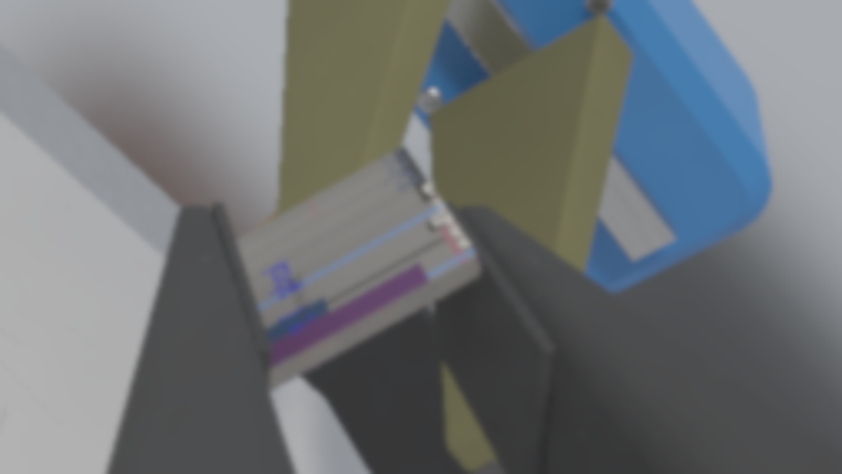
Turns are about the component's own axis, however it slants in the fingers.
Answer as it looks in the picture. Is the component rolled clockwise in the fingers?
No
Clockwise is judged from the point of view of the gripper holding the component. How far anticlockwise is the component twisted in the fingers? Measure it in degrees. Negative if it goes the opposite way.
31.6
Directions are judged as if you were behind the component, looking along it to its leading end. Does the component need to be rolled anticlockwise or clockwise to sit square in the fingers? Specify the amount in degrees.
31.6° clockwise
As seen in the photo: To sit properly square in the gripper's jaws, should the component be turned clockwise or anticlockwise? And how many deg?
31.6° clockwise
